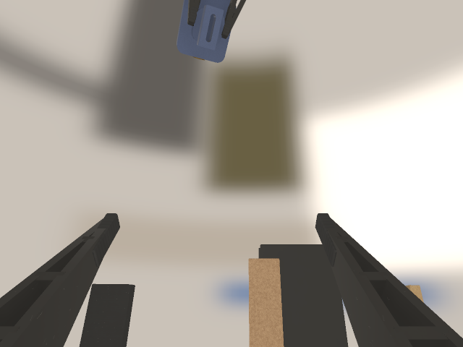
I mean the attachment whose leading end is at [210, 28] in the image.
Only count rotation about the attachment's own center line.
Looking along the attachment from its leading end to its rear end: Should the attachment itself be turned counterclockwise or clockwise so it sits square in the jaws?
Clockwise

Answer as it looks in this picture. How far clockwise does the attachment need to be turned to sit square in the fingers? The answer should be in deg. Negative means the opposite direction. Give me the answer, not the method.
5
